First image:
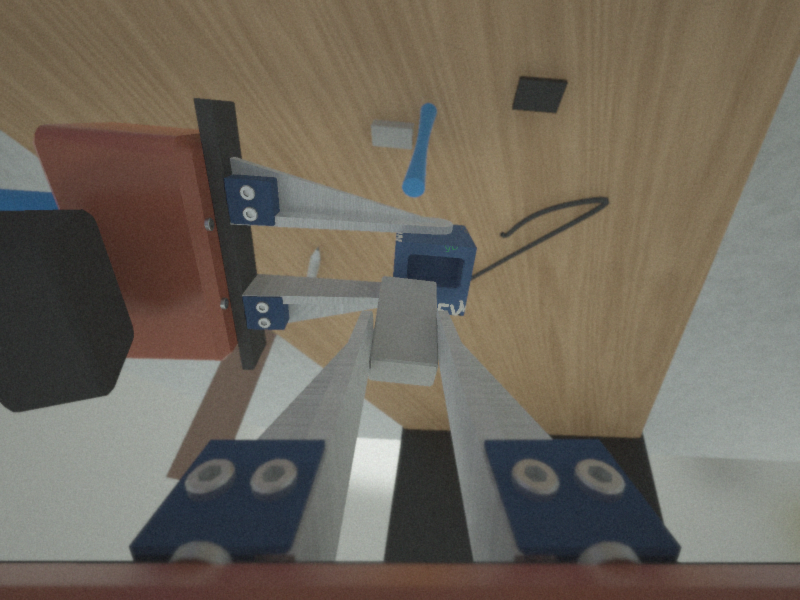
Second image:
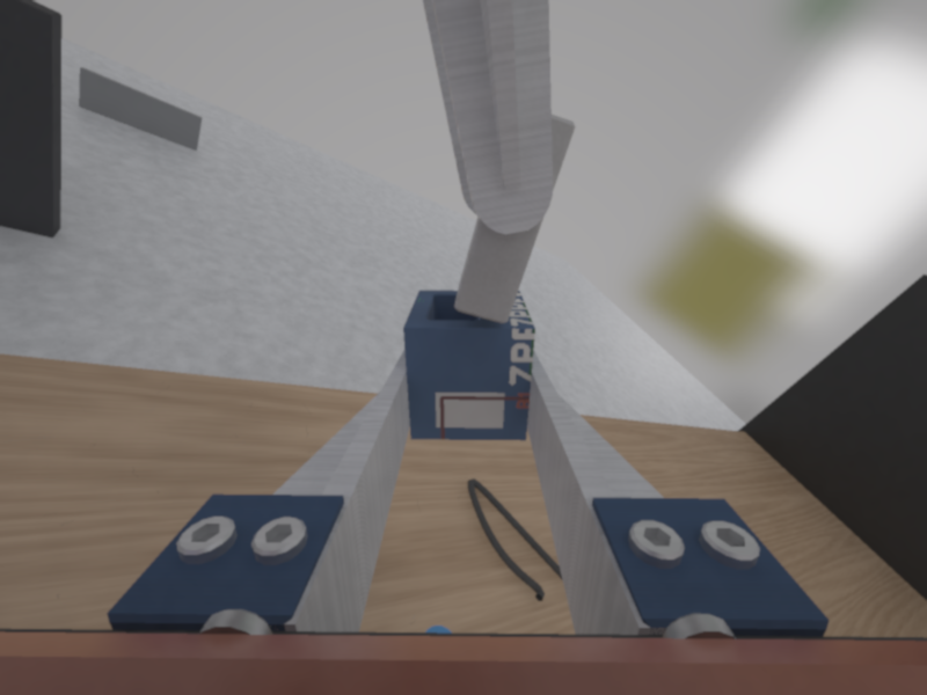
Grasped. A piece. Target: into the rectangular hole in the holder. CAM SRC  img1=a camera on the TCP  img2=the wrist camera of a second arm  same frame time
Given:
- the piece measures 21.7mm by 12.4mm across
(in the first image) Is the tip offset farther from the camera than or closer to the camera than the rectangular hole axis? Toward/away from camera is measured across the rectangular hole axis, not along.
farther
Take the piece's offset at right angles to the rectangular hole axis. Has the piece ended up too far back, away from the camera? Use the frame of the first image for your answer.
Yes
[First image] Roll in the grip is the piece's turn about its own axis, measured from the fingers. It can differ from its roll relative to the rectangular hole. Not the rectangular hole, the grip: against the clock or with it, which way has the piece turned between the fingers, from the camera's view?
with
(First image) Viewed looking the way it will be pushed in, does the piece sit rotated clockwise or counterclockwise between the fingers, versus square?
clockwise
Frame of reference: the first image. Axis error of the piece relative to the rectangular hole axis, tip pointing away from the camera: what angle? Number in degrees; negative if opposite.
-15
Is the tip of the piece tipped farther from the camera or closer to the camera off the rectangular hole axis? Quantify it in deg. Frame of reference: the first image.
closer, 15 degrees
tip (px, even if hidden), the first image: [407, 289]
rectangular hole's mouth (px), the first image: [434, 272]
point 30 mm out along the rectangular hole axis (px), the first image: [441, 307]
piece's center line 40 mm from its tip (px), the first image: [402, 371]
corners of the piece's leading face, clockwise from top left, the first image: [383, 276], [434, 282], [430, 302], [382, 296]
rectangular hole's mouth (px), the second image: [454, 305]
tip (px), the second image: [480, 302]
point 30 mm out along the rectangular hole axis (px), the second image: [453, 188]
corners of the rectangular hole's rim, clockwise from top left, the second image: [434, 294], [478, 294], [479, 320], [426, 319]
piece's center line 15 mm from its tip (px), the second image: [499, 243]
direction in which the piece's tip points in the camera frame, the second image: [-0.27, 0.86, 0.43]
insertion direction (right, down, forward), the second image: [-0.01, 0.91, 0.42]
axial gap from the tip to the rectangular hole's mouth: 4.2 mm
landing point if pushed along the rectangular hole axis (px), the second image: [480, 318]
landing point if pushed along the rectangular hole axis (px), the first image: [407, 285]
